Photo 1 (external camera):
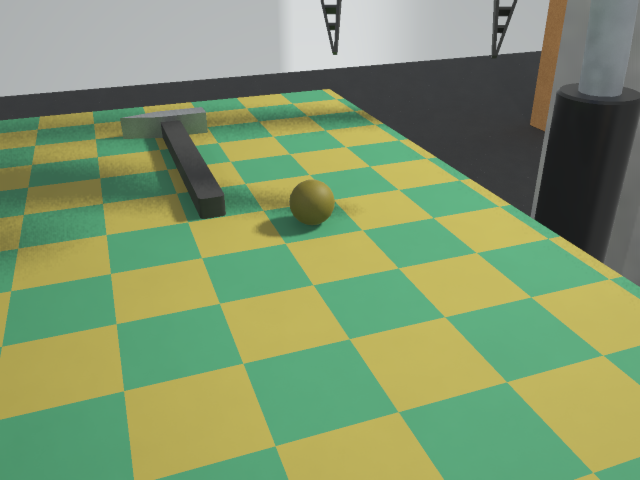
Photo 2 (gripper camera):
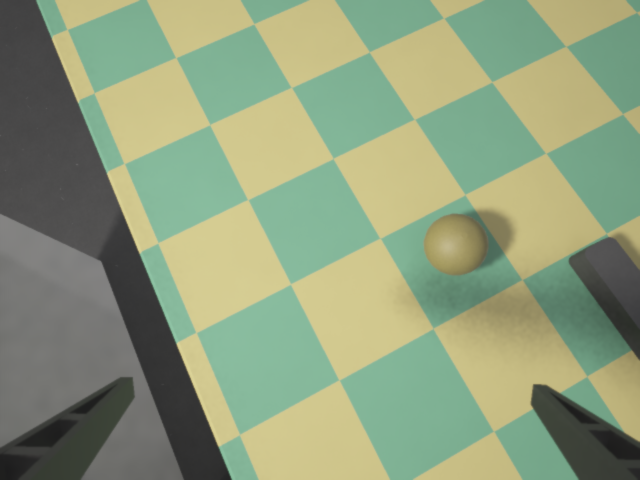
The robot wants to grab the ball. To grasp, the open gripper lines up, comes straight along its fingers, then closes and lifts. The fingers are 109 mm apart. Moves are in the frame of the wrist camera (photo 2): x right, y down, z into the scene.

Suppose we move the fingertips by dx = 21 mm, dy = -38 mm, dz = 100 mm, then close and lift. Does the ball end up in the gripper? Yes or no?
No

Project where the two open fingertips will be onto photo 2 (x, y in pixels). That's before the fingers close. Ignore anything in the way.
[259, 245] and [476, 247]
